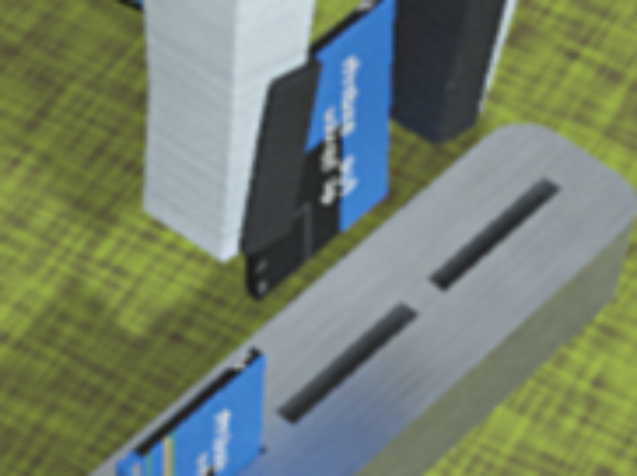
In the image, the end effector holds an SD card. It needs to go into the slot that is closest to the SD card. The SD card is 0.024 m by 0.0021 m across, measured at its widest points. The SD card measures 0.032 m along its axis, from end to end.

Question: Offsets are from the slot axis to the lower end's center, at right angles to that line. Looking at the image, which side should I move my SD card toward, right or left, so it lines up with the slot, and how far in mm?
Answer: Right, 5 mm
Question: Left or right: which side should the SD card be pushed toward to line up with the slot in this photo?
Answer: right
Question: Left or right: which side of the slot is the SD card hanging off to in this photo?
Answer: left
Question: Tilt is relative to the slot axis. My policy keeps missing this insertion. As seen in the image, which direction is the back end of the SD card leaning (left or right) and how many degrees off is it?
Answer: Left, 3 degrees
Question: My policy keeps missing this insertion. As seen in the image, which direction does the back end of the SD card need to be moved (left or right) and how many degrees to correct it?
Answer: Right, 3 degrees
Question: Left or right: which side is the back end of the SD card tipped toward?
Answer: Left
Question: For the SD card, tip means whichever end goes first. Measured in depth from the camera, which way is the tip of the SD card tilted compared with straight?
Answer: Toward the camera
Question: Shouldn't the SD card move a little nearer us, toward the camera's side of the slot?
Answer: Yes
